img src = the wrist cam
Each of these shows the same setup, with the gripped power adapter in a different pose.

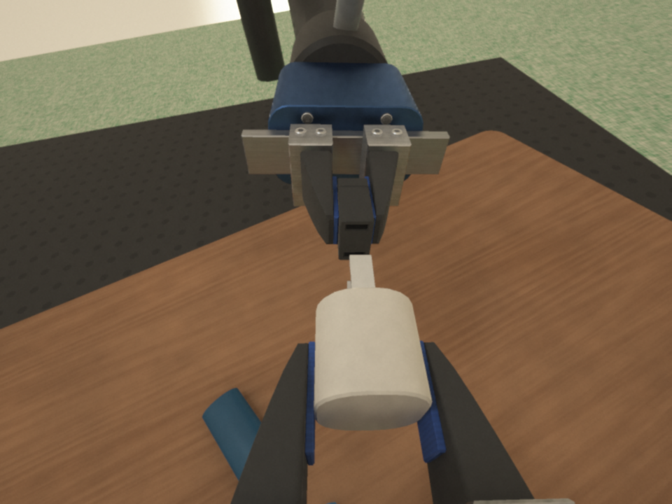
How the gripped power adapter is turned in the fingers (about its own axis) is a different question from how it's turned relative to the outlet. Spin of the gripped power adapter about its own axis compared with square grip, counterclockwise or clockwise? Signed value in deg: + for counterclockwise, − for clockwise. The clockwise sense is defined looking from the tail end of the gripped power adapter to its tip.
0

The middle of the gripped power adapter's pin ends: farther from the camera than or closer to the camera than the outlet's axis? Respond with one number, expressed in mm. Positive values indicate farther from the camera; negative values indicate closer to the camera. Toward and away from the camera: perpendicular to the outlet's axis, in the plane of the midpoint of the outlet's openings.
0
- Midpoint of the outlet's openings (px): (355, 241)

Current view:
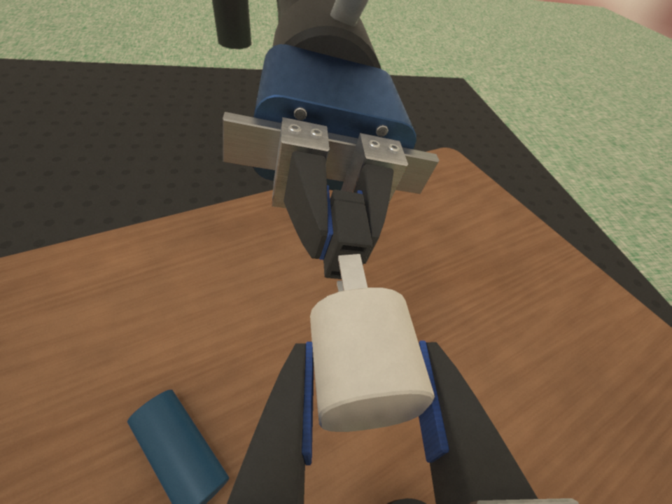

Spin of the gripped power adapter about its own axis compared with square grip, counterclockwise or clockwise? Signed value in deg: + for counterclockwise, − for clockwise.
0

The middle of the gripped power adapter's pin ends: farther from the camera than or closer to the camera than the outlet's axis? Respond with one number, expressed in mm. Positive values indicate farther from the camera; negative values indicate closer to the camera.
0
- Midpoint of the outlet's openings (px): (347, 262)

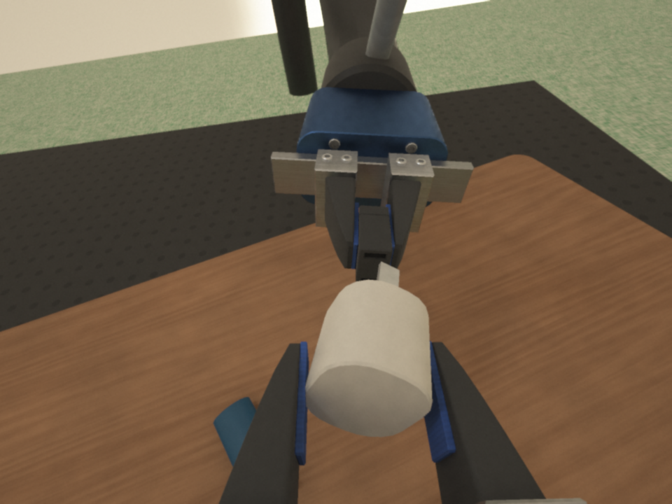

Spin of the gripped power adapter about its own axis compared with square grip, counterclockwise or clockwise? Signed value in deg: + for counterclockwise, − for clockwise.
-22

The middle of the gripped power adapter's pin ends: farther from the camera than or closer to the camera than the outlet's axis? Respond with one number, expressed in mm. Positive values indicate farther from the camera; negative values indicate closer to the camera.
-3
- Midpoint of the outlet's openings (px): (373, 269)

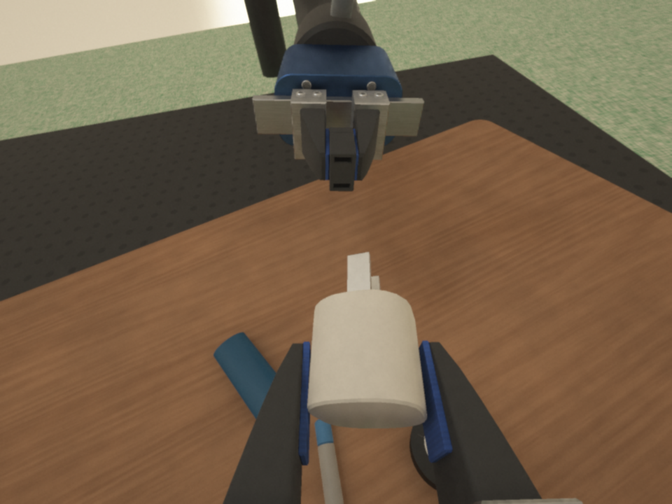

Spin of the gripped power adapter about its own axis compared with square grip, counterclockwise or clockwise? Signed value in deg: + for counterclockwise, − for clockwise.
20

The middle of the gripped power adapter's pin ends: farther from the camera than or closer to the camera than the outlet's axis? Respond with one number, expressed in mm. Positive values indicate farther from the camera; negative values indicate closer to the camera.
-2
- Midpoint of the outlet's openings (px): (342, 173)

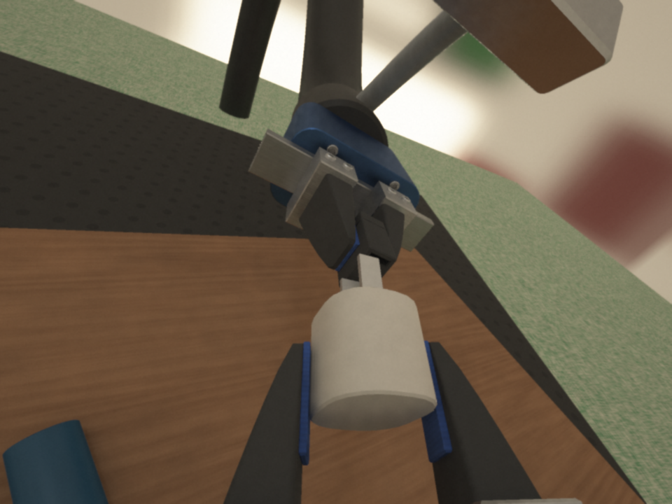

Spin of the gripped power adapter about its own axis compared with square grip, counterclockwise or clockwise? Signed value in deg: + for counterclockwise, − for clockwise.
-21

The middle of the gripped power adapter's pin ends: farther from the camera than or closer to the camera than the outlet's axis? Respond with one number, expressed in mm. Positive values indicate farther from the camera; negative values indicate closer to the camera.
-5
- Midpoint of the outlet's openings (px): (367, 274)

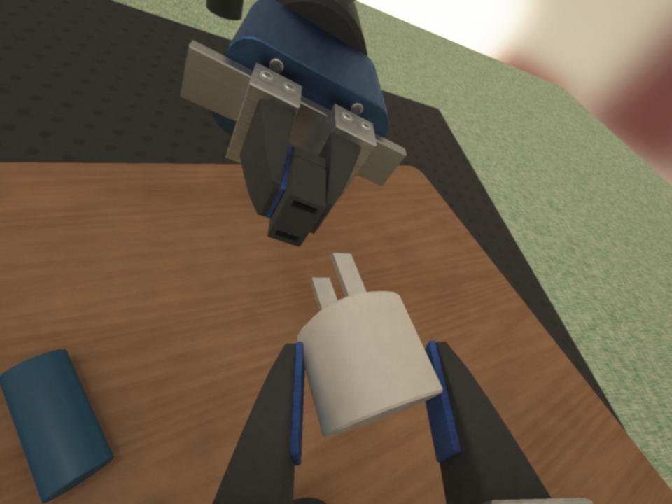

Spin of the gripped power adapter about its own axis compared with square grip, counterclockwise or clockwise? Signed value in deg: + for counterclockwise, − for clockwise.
-30

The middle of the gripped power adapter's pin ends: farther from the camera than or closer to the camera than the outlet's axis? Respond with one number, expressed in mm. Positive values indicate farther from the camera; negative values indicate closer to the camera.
9
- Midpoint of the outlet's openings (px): (295, 223)

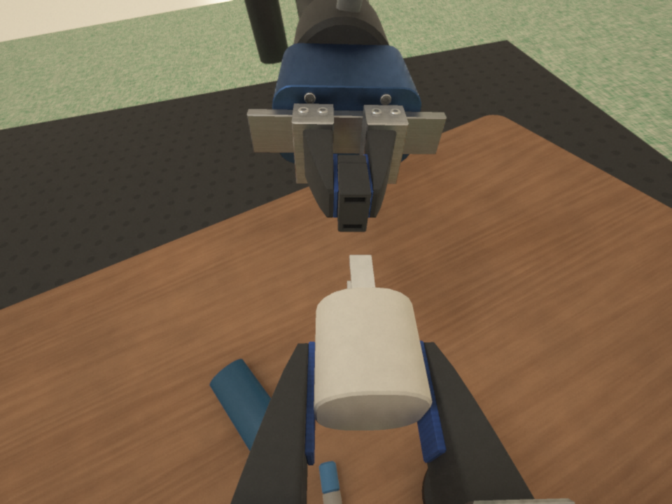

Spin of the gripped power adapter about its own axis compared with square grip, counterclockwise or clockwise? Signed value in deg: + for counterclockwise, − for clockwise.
0

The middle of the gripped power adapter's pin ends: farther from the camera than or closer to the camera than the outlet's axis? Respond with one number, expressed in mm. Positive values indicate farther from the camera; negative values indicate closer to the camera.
0
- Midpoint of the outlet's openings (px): (353, 214)

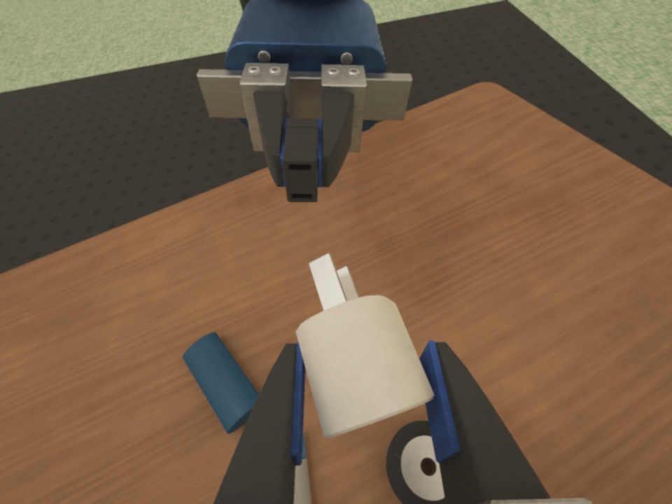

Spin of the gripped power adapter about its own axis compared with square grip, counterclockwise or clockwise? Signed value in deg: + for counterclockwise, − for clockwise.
27

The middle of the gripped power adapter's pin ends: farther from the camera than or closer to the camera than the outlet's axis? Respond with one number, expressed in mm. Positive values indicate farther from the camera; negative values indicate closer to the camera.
3
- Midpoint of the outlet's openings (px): (301, 183)
